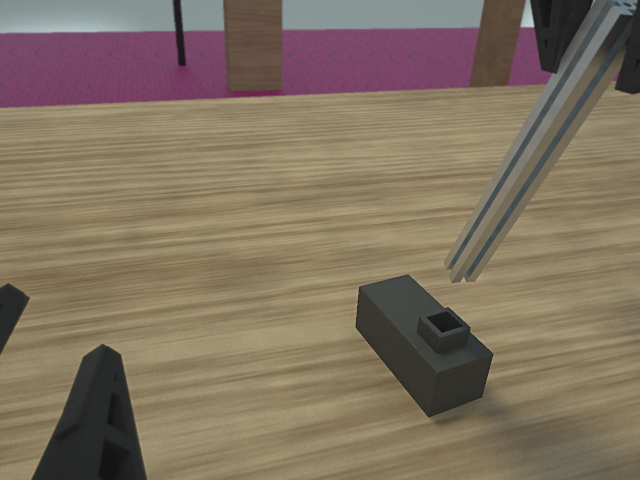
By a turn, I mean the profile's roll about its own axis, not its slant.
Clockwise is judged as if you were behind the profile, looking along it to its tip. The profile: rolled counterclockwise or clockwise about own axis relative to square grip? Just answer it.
clockwise

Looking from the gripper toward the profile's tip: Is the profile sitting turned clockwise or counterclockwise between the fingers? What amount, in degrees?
21° clockwise

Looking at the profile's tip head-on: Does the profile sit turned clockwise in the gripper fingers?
no

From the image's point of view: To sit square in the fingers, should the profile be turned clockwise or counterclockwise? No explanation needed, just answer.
counterclockwise
